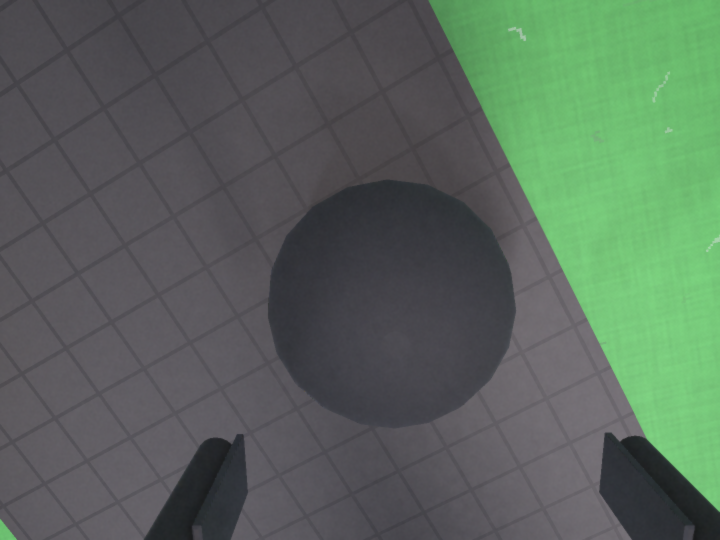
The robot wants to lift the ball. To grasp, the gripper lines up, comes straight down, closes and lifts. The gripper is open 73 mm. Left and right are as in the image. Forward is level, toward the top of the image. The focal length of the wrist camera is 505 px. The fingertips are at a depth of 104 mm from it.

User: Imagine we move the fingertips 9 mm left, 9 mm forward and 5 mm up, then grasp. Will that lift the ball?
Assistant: No.

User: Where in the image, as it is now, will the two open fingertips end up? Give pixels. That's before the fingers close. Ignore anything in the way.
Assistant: [193, 437] and [570, 436]

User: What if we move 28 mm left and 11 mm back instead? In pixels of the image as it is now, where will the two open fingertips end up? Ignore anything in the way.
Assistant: [119, 507] and [462, 507]
